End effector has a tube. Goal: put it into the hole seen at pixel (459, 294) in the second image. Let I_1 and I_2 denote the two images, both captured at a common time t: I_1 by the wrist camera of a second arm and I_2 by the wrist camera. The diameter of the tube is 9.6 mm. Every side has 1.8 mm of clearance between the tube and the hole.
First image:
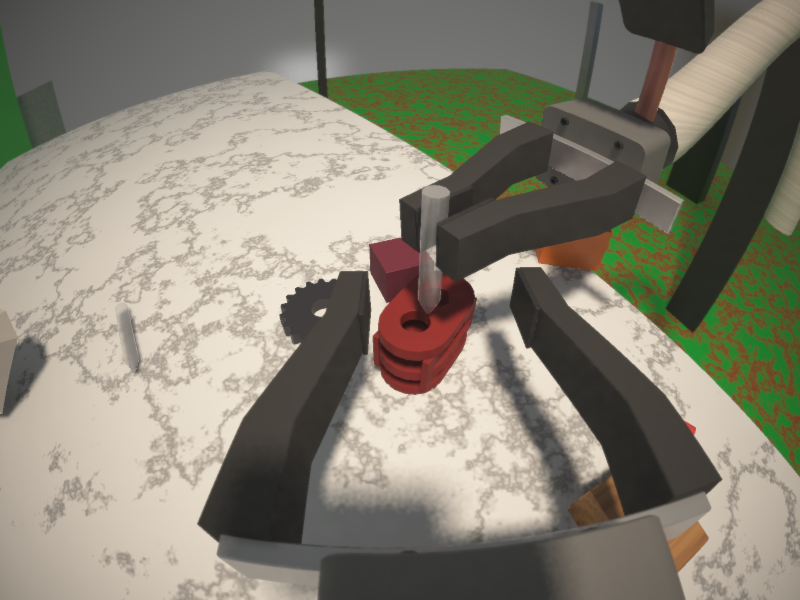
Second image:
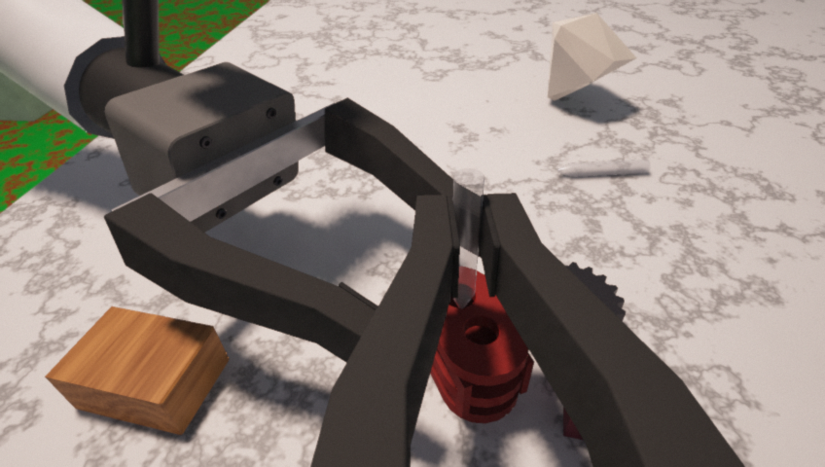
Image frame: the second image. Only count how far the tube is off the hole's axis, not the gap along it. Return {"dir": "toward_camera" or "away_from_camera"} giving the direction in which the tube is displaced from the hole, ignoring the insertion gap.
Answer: {"dir": "toward_camera"}
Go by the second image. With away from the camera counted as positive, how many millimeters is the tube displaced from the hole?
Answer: -7.0 mm
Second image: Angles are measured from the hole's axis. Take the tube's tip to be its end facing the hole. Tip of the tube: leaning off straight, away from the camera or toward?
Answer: Toward
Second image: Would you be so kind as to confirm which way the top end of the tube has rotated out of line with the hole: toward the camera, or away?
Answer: Away
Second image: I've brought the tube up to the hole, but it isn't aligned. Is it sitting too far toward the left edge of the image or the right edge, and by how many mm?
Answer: The right edge, 1.1 mm
